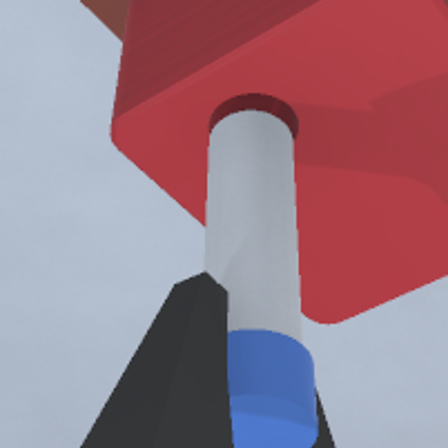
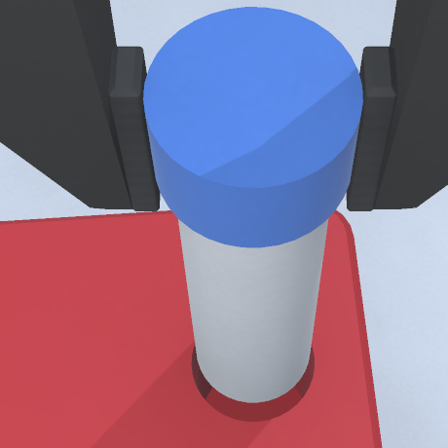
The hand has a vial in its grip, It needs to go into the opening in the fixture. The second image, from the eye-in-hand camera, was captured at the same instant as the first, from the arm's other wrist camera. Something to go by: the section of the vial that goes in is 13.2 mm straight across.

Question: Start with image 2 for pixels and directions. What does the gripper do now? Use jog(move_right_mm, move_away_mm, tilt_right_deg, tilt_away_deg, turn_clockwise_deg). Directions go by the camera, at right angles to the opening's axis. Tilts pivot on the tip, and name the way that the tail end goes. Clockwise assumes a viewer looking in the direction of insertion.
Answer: jog(0.0, -0.6, 0, 0, 0)
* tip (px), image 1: (250, 137)
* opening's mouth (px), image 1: (253, 127)
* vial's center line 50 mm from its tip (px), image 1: (251, 416)
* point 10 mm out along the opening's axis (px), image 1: (254, 171)
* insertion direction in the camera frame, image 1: [0.00, -0.62, 0.78]
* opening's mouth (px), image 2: (253, 361)
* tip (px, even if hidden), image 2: (253, 350)
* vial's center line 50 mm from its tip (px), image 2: (253, 109)
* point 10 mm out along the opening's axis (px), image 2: (252, 329)
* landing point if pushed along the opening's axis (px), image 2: (253, 356)
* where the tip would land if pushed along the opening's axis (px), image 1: (250, 128)
